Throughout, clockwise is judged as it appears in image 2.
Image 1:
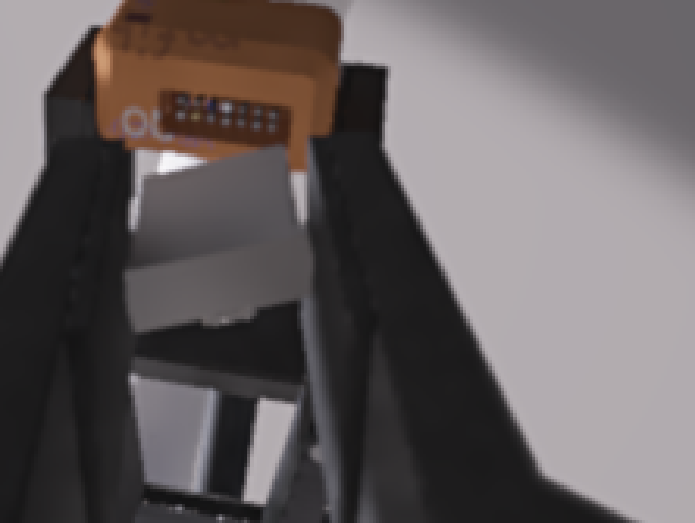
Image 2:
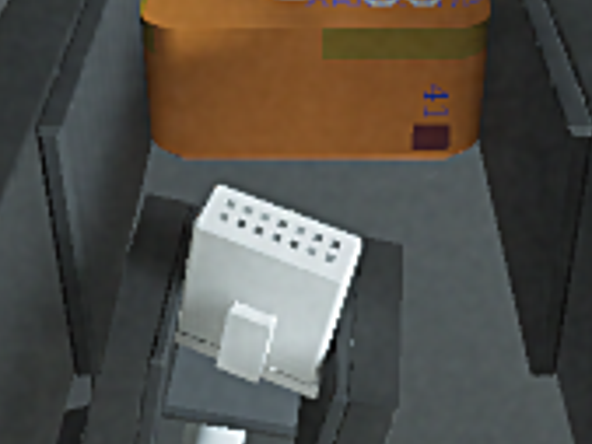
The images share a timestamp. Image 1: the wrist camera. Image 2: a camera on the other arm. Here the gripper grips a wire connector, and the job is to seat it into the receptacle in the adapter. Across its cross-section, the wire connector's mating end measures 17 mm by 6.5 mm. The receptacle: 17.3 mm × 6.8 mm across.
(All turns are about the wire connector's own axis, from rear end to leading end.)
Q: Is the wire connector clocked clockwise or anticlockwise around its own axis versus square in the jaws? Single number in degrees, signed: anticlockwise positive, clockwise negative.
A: -13
